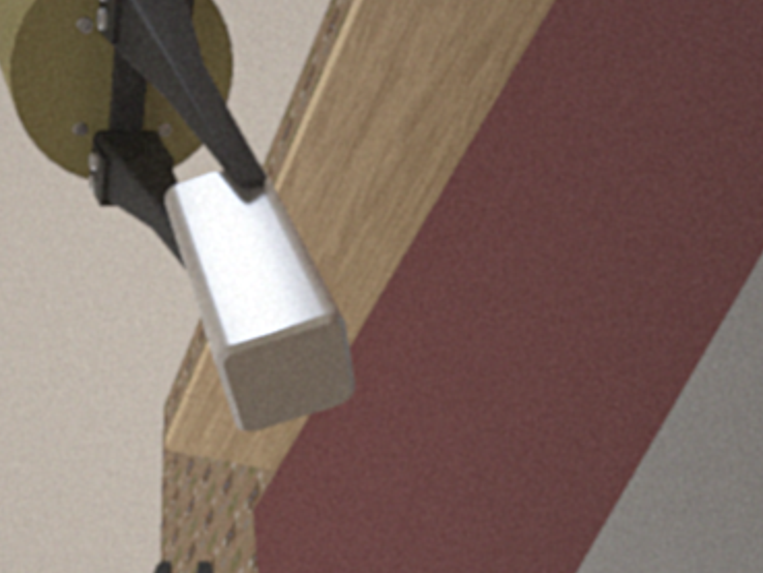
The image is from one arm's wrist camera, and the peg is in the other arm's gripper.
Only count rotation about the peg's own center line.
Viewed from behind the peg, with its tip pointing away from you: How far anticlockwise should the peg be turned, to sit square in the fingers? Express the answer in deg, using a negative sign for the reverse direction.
23

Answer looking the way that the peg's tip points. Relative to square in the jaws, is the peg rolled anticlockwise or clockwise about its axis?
clockwise

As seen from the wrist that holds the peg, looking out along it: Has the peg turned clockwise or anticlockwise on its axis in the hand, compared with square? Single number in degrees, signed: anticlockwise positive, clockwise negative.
-23

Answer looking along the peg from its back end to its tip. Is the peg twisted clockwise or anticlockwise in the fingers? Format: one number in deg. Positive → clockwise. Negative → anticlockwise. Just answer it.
23
